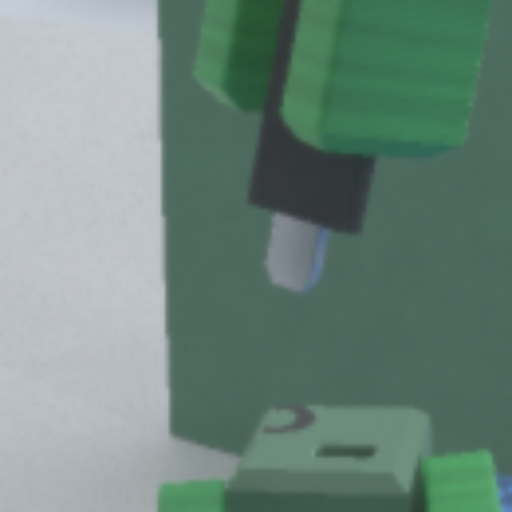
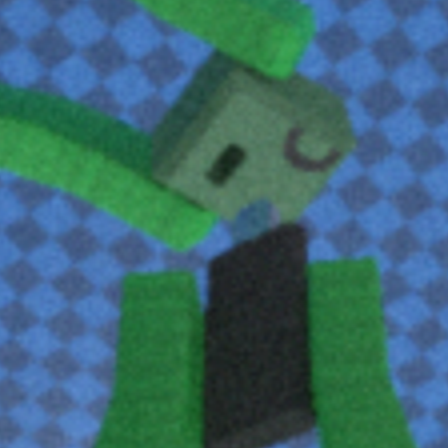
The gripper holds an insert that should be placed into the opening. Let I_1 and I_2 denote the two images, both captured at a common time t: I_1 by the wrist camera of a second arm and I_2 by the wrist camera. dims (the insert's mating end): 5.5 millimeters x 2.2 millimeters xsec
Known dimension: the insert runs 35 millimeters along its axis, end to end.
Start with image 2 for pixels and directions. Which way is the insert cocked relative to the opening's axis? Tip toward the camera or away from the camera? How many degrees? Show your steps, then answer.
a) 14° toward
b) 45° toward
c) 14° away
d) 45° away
If it were straight, the insert would be seen about 29° from end-on
It's seen about 43° from end-on
Its tail end leans 43 - 29 = 14° away from the camera, so its tip points toward the camera
=> a

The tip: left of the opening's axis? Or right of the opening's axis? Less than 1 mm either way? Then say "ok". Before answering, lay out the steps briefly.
Tip at (255, 206), opening at (225, 165)
Gap along the axis ≈ 18.2 mm
Pushed straight in, it lands at (246, 139)
Its miss has a component of 23.8 px right
Scale that way ≈ 7.74 px/mm
Offset = 23.8 / 7.74 = 3.1 mm
=> right

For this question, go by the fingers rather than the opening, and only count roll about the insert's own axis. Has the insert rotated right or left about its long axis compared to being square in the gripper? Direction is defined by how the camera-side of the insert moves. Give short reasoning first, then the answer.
Across its tip, its midline runs from (243, 212) to (268, 199)
Square in the fingers, that would run from (240, 207) to (271, 205)
So it's rolled about 29° left
=> left

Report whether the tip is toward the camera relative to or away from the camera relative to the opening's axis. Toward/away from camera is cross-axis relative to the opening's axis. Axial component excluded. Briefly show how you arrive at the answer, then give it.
Image 2: tip at (255, 206), opening at (225, 165)
Image 1: tip at (289, 286), opening at (345, 450)
Let g be the gap along the axis, d the offset away from image 2's camera, and s the offset to the right in image 2
s ≈ 3.1 mm
In image 2 it looks 5.1 mm out along the axis: 0.45 g + 0.89 d - 0.02 s = 5.1
In image 1 it looks 16.9 mm out along the axis: 0.91 g + 0.21 d + 0.37 s = 16.9
Solving: g = 18.1 mm, d = -3.3 mm
=> toward

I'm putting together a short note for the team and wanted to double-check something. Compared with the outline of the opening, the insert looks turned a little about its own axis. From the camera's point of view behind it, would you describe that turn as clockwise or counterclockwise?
Clockwise

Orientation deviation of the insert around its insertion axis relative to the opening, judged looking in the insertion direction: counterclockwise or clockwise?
clockwise

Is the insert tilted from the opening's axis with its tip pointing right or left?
right

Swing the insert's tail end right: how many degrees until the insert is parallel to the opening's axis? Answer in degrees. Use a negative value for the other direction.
5
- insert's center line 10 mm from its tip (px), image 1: (308, 191)
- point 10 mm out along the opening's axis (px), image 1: (339, 362)
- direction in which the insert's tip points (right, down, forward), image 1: [-0.19, 0.98, 0.06]
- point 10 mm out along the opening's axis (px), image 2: (229, 201)
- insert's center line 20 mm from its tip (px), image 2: (257, 331)
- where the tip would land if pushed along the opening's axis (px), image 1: (301, 449)

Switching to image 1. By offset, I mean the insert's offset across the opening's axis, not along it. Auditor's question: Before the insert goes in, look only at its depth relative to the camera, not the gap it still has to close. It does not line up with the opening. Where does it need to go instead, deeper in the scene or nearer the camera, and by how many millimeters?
Nearer the camera, 1.0 mm

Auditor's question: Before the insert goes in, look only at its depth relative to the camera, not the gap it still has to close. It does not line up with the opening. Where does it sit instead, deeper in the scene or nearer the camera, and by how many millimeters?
Deeper in the scene, 1.0 mm

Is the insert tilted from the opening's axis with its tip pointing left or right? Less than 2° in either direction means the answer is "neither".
left

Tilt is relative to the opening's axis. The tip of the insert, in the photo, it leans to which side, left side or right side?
left
